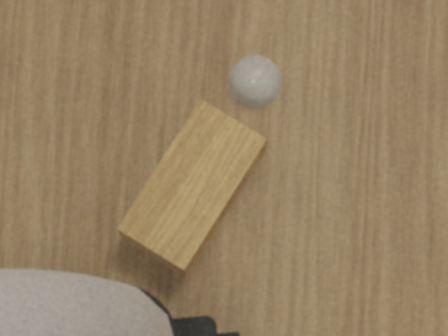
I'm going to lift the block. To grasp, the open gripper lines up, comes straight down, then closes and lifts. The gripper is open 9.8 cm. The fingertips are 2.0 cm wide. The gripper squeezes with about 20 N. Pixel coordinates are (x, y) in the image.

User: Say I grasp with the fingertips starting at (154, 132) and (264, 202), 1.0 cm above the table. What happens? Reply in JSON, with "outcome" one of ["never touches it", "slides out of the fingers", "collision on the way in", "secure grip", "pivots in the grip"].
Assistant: {"outcome": "secure grip"}
